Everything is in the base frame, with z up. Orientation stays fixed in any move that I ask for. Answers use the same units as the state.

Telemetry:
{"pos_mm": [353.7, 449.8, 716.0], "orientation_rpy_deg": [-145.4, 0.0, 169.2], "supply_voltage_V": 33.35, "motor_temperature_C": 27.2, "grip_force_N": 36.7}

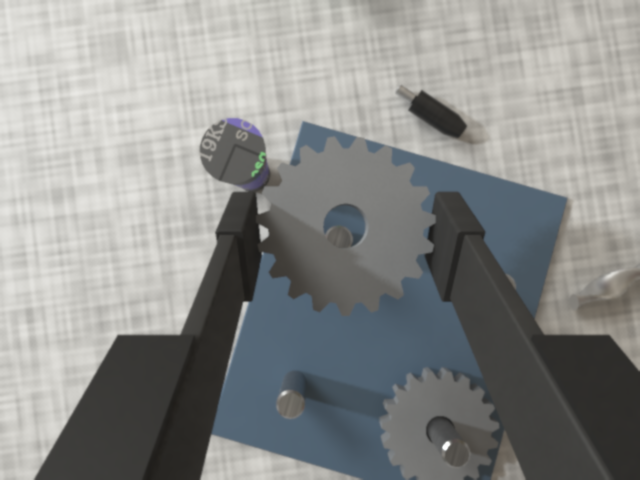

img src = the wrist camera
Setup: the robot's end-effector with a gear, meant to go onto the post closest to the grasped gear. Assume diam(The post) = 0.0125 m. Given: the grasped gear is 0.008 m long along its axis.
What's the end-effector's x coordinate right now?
353.7
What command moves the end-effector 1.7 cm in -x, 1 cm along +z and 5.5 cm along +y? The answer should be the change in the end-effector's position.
[-17.0, 55.0, 10.0]
